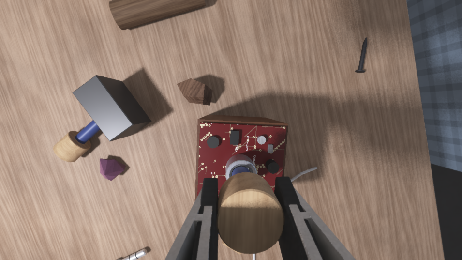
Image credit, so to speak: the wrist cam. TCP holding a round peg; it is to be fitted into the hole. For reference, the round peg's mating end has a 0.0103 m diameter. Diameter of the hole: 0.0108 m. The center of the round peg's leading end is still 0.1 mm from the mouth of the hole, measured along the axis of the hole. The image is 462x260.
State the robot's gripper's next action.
It's lined up and straight, so guide it straight in.
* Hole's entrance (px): (241, 175)
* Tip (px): (241, 175)
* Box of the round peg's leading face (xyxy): [231, 166, 250, 184]
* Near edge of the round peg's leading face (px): (239, 166)
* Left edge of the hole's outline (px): (231, 177)
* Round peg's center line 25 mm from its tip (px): (244, 192)
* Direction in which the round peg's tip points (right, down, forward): [-0.01, -0.13, 0.99]
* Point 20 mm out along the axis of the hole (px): (244, 188)
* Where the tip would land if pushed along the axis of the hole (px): (241, 175)
